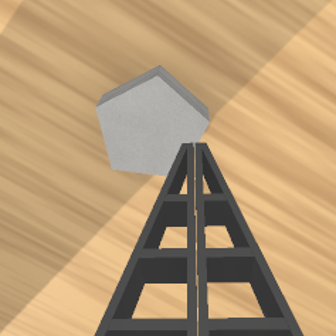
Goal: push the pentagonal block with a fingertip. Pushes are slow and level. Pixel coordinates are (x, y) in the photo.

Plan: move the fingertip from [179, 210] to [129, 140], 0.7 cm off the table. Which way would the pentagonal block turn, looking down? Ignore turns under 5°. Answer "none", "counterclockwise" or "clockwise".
clockwise
